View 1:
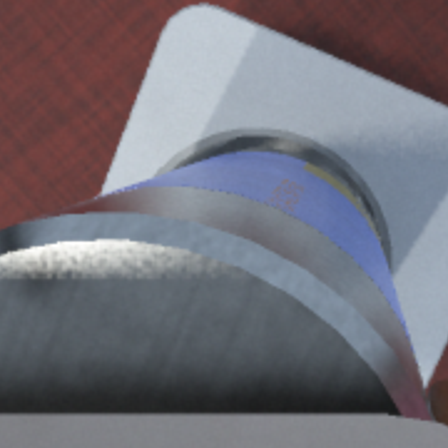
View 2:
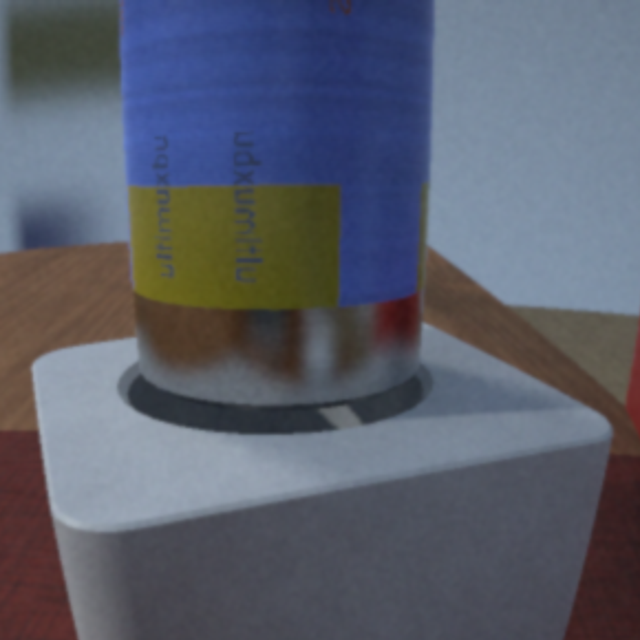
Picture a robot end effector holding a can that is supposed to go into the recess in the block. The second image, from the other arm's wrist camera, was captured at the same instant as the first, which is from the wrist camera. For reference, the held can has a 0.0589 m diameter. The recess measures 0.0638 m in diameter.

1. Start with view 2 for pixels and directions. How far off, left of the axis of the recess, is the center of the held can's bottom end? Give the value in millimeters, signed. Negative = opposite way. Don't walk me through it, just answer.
-1

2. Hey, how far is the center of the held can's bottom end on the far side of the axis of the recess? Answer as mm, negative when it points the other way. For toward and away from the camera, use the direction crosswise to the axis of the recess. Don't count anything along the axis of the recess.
-2

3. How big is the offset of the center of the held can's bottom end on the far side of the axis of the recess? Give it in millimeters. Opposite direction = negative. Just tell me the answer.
-2
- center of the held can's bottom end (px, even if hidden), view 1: (264, 265)
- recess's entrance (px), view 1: (258, 262)
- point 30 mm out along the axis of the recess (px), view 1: (243, 289)
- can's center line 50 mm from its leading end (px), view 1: (237, 318)
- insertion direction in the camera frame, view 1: [0.00, -0.15, 0.99]
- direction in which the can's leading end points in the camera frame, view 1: [0.00, -0.15, 0.99]
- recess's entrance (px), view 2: (275, 372)
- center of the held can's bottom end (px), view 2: (279, 363)
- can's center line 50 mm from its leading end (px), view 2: (277, 125)
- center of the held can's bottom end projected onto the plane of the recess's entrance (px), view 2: (279, 374)
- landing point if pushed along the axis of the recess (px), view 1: (265, 263)
